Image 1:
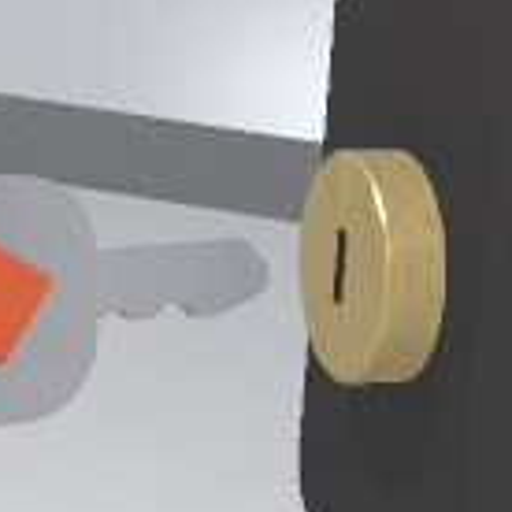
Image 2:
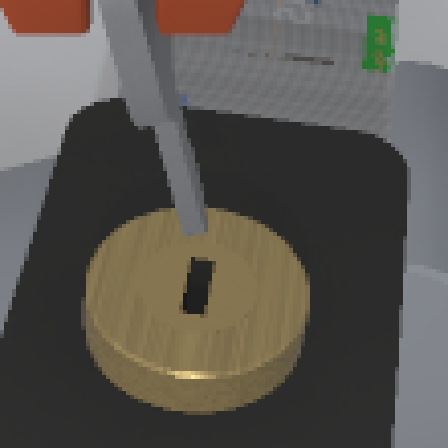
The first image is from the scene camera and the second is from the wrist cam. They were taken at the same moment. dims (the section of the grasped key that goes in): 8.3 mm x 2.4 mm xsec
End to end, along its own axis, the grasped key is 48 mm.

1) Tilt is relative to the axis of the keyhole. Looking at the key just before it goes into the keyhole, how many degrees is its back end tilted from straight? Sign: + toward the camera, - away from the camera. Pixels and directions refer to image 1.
+14°
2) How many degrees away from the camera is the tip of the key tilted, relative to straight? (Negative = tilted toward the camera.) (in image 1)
14°
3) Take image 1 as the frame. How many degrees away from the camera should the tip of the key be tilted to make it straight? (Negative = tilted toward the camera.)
-14°
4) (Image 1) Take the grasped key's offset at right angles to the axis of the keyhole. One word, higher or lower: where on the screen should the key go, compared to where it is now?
higher
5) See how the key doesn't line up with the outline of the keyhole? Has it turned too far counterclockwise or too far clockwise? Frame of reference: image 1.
counterclockwise
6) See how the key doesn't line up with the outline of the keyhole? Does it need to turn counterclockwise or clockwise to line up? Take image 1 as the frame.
clockwise
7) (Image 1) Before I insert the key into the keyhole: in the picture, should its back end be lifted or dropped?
Lifted
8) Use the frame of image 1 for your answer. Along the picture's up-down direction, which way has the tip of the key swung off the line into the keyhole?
Upward
